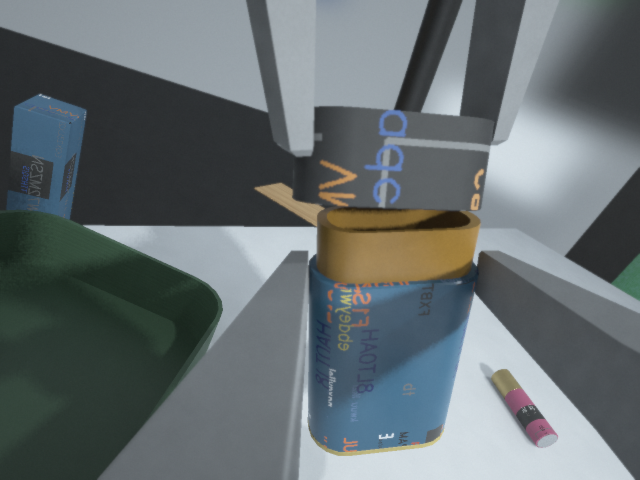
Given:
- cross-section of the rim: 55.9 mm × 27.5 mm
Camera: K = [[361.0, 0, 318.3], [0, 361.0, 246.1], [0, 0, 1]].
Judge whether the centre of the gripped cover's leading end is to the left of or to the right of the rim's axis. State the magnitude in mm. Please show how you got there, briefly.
Leading end at [385, 203], rim at [397, 216]
Gap along the axis ≈ 6.6 mm
Pushed straight on, it lands at [383, 222]
Its miss has a component of 13.5 px to the left
Scale that way ≈ 3.02 px/mm
Offset = 13.5 / 3.02 = 4.5 mm
So: Left, 4.5 mm
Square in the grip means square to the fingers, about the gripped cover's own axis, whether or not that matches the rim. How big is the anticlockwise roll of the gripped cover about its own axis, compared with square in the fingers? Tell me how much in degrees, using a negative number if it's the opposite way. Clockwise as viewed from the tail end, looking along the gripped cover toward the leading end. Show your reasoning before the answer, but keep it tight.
Across its leading end, its midline runs from [292, 199] to [470, 206]
Square in the fingers, that would run from [296, 201] to [459, 204]
So it's rolled about 12° clockwise
So: -12
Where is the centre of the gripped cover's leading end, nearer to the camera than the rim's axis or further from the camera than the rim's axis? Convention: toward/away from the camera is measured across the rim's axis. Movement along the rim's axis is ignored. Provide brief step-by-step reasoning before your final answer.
Leading end at [385, 203], rim at [397, 216]
Gap along the axis ≈ 6.6 mm
Pushed straight on, it lands at [383, 222]
Its miss has a component of 7.0 px nearer to the camera
Scale that way ≈ 1.0 px/mm
Offset = 7.0 / 1.0 = 7.0 mm
So: Nearer
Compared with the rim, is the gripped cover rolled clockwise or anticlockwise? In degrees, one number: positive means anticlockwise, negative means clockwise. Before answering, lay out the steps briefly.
Across its leading end, its midline runs from [292, 199] to [470, 206]
Matched to the rim, that would run from [292, 199] to [472, 206]
So it's rolled about 1° anticlockwise
So: 1
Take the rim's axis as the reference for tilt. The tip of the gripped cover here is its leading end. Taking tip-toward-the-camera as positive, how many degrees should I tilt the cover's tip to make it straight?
-12 degrees
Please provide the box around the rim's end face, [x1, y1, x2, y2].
[317, 203, 480, 233]
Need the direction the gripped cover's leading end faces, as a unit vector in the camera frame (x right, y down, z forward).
[-0.05, 0.97, 0.22]
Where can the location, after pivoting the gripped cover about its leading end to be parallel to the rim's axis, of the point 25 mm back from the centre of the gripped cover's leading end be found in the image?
[393, 121]
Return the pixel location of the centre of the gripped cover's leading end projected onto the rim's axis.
[400, 198]
